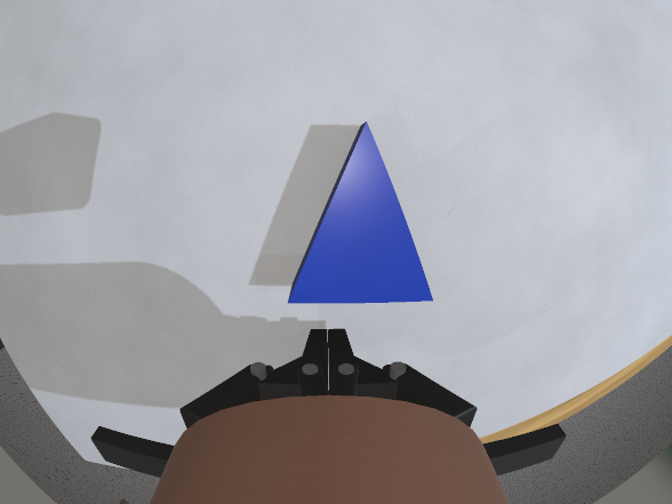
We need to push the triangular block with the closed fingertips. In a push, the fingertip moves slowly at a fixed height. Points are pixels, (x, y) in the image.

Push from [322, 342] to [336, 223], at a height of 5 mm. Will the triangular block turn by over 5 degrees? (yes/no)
yes
